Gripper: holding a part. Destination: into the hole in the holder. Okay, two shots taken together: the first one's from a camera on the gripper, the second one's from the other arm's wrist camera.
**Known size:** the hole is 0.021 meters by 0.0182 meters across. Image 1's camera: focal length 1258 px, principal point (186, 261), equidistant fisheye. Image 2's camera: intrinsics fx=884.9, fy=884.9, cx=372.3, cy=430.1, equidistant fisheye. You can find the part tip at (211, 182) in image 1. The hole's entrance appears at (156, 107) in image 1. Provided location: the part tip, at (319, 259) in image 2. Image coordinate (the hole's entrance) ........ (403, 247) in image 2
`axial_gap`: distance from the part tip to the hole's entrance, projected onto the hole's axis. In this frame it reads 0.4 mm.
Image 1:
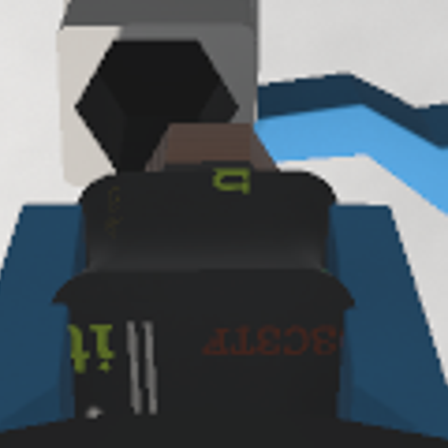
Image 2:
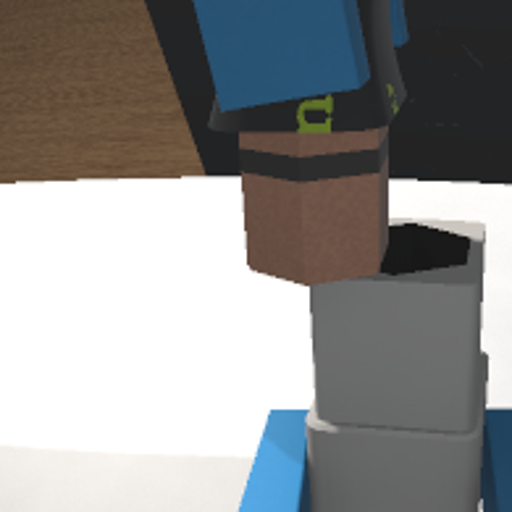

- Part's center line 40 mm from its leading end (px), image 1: (204, 343)
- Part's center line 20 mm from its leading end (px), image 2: (314, 111)
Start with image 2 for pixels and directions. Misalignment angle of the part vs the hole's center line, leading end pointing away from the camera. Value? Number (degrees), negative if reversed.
-1
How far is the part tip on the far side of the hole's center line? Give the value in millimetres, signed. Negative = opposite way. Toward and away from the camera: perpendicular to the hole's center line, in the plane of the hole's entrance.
-5
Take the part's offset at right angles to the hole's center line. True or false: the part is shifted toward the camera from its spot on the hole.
True
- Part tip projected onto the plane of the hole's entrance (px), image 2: (320, 262)
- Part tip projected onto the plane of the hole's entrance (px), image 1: (211, 181)
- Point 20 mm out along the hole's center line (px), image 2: (403, 105)
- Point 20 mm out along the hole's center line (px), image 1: (149, 170)
